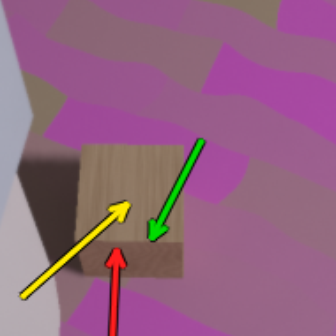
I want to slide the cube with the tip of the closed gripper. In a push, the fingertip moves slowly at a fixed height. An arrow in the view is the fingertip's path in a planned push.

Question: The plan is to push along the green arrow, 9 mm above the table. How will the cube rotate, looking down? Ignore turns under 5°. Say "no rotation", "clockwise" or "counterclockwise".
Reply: clockwise

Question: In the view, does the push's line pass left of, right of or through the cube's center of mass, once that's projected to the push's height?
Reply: Right of it

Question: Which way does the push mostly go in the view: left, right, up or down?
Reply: down

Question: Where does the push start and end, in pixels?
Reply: From [201, 141] to [152, 237]
